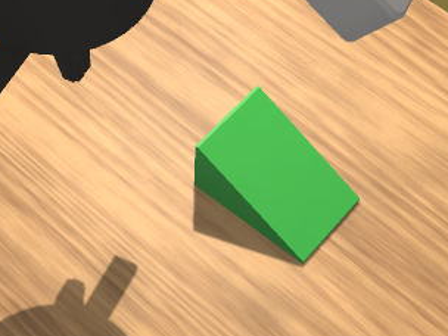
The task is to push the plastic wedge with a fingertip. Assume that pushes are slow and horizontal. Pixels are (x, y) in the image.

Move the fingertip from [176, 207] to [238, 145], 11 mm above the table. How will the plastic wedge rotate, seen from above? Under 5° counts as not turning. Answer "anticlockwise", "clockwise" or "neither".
clockwise
